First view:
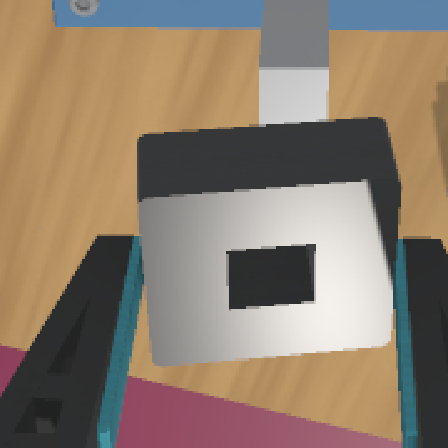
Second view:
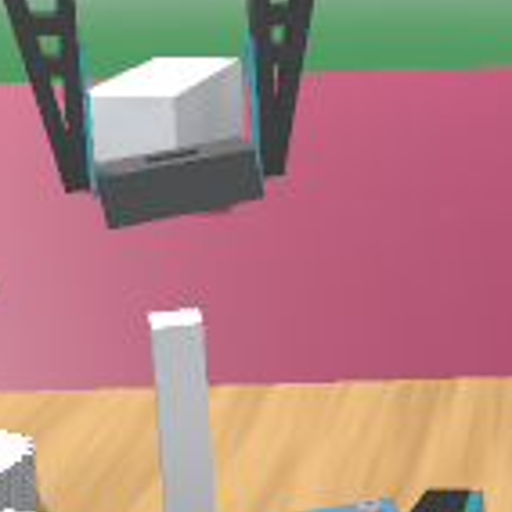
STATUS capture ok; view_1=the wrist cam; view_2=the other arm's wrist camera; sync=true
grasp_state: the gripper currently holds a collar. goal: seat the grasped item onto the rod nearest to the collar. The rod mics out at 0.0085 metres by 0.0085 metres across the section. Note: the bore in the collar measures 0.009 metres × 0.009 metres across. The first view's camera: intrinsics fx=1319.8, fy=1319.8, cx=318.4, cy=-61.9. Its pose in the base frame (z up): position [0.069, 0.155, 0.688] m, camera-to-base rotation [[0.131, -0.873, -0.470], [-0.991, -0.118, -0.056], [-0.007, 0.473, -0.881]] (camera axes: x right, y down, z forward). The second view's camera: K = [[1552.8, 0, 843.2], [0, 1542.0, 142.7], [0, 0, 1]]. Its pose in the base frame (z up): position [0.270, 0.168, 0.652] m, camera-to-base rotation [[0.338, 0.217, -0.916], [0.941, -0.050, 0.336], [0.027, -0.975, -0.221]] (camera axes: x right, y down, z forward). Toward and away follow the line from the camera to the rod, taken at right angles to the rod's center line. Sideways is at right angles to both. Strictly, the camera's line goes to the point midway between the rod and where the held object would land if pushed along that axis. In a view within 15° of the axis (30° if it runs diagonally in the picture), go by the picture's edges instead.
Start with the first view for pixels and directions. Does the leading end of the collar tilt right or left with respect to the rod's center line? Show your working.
Leading end at (264, 211)
10 mm back along its center line: (272, 283)
If it were straight, that would be at (259, 275)
The difference has a component of 13.0 px right
At about 9.8 px/mm, that's 13.0 / 9.8 = 1.3 mm
Its rear end leans asin(1.3 / 10) = 7° that way, so its leading end points left
Final answer: Left
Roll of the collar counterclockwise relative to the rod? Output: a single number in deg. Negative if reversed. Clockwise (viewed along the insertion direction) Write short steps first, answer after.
Across its leading end, its midline runs from (143, 220) to (382, 201)
Matched to the rod, that would run from (143, 220) to (381, 201)
So it's rolled about 0°
Final answer: 0
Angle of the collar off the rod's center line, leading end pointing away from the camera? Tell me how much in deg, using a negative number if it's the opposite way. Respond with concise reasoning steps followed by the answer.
If it were straight, the collar would be seen about 40° from end-on
It's seen about 47° from end-on
Its rear end leans 47 - 40 = 7° away from the camera, so its leading end points towards the camera
Final answer: -7
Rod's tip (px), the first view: (293, 97)
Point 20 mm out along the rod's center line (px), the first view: (288, 203)
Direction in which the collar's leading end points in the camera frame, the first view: [-0.12, -0.57, 0.81]
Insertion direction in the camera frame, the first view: [0.01, -0.47, 0.88]
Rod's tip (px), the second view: (175, 318)
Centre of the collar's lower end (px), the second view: (183, 204)
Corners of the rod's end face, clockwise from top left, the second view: (148, 313), (198, 308), (202, 322), (151, 328)
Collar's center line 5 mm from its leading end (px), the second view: (177, 178)
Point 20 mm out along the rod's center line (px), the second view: (168, 213)
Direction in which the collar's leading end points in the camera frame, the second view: [0.14, 0.98, 0.17]
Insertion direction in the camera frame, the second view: [-0.03, 0.97, 0.22]
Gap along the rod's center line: 21.4 mm
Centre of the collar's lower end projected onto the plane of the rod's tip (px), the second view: (191, 316)
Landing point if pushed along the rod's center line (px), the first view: (271, 97)
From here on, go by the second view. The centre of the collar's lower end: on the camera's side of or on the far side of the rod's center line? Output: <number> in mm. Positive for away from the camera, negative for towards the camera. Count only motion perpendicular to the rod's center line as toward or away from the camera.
+0.1
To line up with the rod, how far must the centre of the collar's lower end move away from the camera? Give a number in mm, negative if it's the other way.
-0.1
